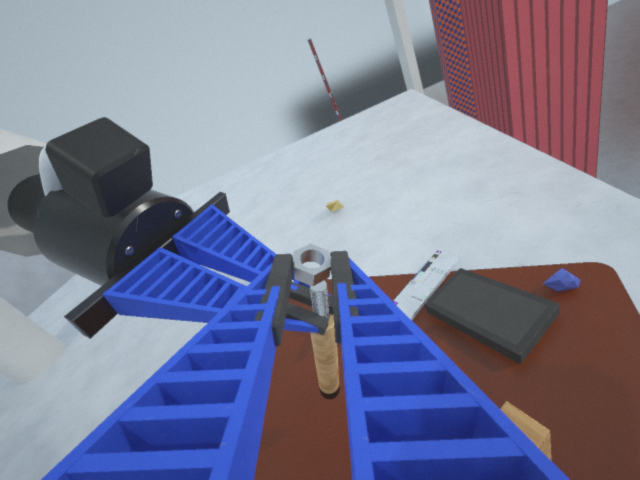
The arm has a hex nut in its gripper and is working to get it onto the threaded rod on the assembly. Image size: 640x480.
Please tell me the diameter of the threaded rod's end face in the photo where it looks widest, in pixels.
17 px
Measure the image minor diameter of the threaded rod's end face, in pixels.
13 px
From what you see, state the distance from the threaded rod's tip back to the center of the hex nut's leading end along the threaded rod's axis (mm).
22.6 mm
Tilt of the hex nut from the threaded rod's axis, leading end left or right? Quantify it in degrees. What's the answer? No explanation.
Left, 8°
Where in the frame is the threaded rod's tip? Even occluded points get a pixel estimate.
(318, 285)
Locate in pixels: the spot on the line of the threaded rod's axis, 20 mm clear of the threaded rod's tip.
(314, 253)
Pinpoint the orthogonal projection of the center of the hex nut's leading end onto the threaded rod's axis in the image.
(314, 248)
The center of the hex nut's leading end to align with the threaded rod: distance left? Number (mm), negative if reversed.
-2.2
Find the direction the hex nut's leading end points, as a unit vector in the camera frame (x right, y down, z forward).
[-0.09, 0.71, 0.70]
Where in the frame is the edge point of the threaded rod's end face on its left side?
(309, 286)
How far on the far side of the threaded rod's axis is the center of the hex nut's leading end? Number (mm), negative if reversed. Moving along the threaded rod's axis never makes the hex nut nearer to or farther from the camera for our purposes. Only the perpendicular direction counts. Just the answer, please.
-11.9
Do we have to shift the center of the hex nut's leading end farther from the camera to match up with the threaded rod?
Yes
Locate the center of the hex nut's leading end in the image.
(311, 270)
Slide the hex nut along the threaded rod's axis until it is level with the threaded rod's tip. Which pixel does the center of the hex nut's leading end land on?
(315, 307)
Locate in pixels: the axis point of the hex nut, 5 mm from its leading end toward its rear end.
(311, 261)
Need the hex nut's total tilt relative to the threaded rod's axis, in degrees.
9°
